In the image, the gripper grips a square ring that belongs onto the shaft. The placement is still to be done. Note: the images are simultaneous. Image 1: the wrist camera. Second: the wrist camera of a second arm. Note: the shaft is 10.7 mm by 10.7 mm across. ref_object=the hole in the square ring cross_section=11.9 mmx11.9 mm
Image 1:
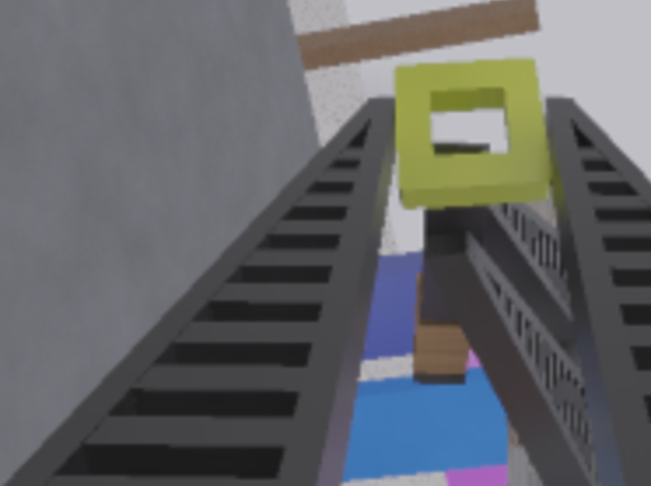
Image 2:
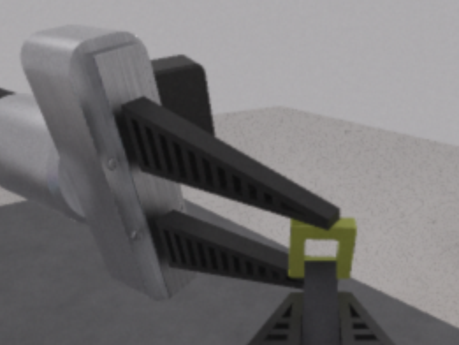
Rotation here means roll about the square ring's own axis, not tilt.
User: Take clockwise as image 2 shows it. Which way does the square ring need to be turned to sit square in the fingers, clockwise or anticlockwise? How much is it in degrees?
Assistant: Anticlockwise, 4.2 degrees
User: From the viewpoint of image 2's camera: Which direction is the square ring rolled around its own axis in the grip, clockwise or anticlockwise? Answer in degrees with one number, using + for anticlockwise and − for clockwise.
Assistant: -4.2
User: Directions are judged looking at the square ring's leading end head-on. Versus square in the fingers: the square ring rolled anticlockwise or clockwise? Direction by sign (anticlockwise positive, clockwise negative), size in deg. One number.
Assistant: -4.2
